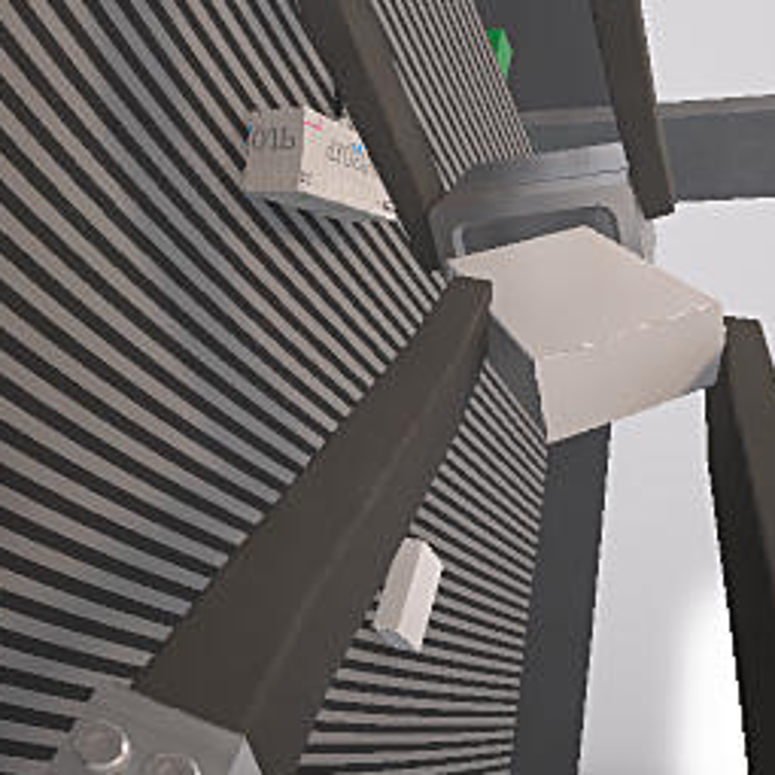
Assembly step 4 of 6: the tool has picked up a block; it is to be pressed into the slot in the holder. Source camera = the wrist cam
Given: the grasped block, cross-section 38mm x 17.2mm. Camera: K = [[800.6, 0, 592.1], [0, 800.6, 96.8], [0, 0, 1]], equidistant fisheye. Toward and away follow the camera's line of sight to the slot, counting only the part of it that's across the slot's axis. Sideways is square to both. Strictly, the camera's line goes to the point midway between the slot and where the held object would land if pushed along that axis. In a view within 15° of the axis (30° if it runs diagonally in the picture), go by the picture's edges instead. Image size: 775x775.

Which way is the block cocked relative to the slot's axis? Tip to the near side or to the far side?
Far side
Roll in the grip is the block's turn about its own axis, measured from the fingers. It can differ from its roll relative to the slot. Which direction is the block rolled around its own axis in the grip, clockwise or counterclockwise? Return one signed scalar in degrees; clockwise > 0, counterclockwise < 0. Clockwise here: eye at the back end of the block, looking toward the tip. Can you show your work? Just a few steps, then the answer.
Across its tip, its midline runs from (451, 293) to (591, 255)
Square in the fingers, that would run from (450, 270) to (591, 276)
So it's rolled about 17° counterclockwise
Answer: -17
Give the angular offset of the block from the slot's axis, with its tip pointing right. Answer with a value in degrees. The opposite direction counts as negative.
-25
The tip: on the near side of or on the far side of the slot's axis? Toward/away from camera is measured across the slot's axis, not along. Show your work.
Tip at (523, 274), slot at (538, 257)
Gap along the axis ≈ 16.6 mm
Pushed straight in, it lands at (534, 249)
Its miss has a component of 5.8 px to the near side
Scale that way ≈ 3.32 px/mm
Offset = 5.8 / 3.32 = 1.7 mm
Answer: Near side
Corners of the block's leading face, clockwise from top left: (444, 260), (587, 224), (596, 285), (457, 324)
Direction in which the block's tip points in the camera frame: [-0.40, -0.08, 0.91]
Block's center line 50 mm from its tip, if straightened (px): (475, 375)
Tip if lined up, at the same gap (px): (527, 282)
